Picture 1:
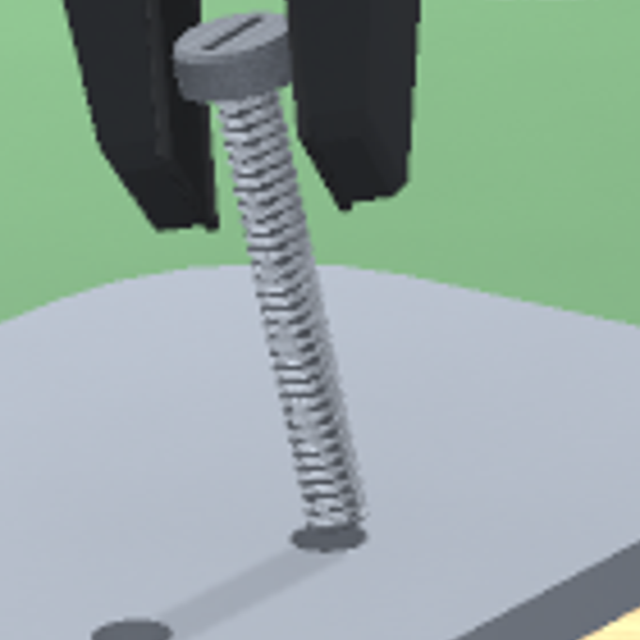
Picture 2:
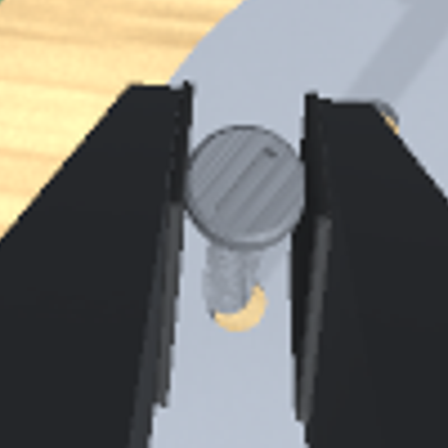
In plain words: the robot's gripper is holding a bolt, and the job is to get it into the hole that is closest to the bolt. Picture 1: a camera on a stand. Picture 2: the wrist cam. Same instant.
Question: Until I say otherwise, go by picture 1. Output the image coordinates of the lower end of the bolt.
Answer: [337, 519]
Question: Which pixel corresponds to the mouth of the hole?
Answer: [329, 537]
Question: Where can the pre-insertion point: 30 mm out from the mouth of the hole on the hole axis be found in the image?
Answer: [310, 65]
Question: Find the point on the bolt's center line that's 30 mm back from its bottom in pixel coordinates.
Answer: [240, 62]
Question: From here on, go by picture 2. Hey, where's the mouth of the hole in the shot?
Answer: [236, 301]
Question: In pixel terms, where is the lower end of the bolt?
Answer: [227, 291]
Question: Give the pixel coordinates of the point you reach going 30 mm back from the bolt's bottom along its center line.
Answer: [244, 189]
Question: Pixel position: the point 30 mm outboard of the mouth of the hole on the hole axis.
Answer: [182, 229]
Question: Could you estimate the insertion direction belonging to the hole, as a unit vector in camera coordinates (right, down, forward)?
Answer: [0.26, 0.33, 0.91]
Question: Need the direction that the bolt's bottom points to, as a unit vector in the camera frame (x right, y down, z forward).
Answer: [0.10, 0.39, 0.92]
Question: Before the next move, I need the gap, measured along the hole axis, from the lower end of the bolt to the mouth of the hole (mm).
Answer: 1.4 mm
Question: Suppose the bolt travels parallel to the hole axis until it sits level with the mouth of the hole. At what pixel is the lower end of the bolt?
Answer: [229, 294]
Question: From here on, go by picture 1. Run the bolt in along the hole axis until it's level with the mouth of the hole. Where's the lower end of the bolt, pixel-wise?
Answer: [338, 540]
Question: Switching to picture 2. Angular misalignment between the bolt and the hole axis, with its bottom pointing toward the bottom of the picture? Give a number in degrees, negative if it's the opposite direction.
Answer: 3
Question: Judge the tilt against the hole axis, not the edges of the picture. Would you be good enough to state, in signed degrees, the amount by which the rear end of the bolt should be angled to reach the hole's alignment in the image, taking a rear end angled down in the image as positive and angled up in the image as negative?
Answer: +3°
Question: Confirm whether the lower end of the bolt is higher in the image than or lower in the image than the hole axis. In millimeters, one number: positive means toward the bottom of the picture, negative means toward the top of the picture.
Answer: -0.6
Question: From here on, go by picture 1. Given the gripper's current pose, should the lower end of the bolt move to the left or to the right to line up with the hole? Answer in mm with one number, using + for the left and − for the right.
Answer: 0.6
